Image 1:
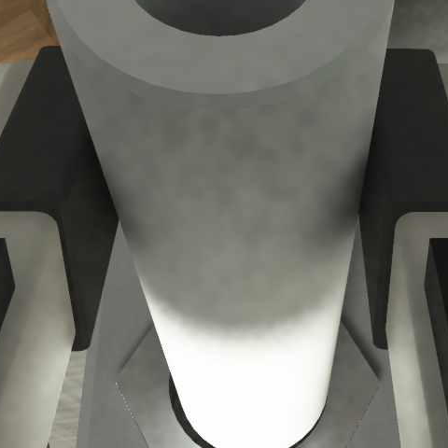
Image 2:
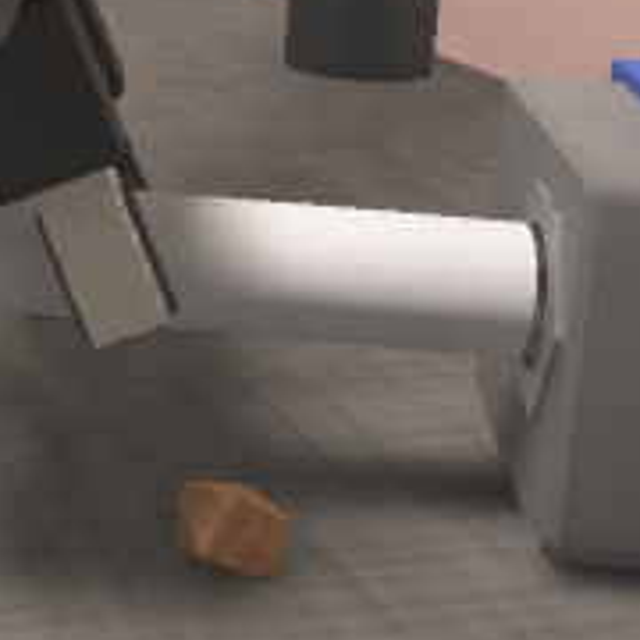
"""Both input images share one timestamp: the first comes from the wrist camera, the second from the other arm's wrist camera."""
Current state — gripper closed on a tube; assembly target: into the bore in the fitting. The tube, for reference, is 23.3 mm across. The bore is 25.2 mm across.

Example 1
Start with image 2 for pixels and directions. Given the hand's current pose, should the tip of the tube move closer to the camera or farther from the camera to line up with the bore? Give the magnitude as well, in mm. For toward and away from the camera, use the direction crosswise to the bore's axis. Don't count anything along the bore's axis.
Closer, 0.4 mm

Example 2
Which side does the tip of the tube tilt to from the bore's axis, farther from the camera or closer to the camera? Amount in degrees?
Farther, 4°

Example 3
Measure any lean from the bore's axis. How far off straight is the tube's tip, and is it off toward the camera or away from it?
4°, away from the camera

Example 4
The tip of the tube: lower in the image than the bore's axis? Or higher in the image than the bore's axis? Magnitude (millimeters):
Higher, 0.8 mm

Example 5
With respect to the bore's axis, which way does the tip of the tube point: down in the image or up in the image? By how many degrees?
Down, 1°
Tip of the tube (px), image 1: [254, 380]
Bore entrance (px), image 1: [249, 381]
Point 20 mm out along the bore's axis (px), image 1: [254, 334]
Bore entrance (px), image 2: [531, 296]
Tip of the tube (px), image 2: [517, 290]
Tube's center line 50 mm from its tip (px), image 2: [221, 264]
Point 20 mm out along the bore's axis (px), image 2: [410, 287]
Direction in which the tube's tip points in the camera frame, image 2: [0.99, 0.08, -0.10]
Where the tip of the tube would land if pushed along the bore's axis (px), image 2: [531, 291]
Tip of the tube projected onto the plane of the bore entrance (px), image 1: [253, 385]

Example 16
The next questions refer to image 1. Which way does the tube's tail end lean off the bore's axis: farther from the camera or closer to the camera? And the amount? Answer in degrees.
Closer, 2°

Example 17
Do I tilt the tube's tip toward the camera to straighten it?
Yes.

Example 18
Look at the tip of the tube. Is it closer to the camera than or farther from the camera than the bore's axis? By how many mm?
Closer, 0.5 mm
